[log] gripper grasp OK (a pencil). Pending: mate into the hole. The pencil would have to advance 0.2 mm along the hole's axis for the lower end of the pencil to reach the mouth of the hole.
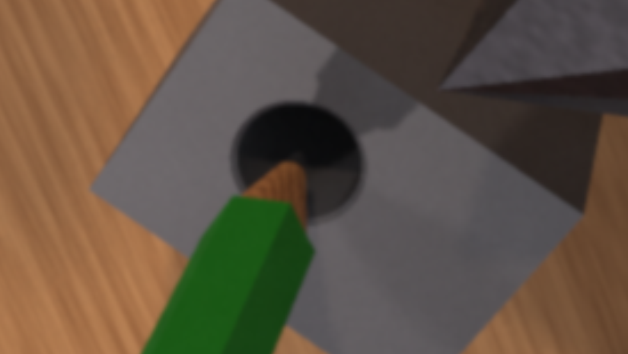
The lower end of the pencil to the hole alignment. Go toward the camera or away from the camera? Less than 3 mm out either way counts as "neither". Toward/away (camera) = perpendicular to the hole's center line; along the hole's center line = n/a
neither
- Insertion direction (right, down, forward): [0.33, -0.46, 0.83]
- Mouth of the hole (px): (297, 164)
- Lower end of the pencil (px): (299, 156)
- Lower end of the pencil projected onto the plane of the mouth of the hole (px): (299, 155)
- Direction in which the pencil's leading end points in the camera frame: [0.33, -0.46, 0.83]
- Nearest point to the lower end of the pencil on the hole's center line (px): (297, 164)
